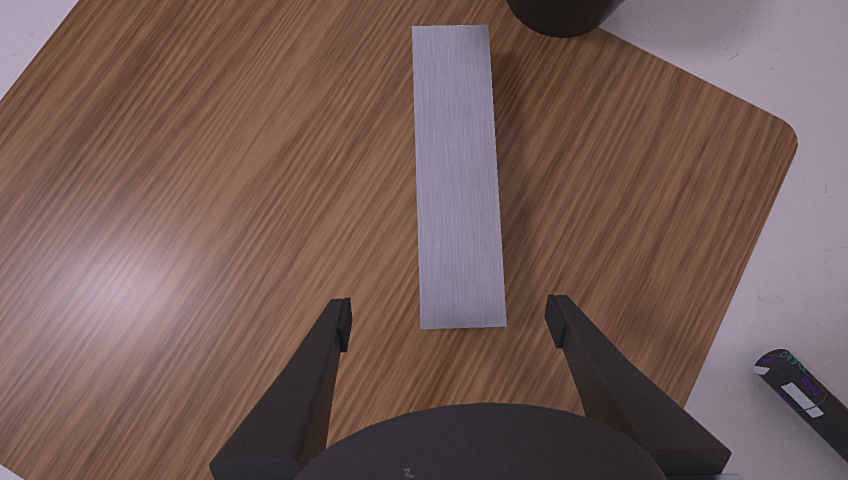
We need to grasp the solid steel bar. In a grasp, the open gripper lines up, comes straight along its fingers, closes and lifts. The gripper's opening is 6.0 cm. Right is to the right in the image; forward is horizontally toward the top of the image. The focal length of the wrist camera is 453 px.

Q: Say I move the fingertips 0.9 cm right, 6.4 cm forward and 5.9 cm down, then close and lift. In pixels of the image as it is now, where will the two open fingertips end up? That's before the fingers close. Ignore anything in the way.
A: (392, 169) and (522, 168)

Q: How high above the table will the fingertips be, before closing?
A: 1.2 cm

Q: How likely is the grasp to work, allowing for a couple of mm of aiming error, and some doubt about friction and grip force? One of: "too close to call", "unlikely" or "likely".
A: likely
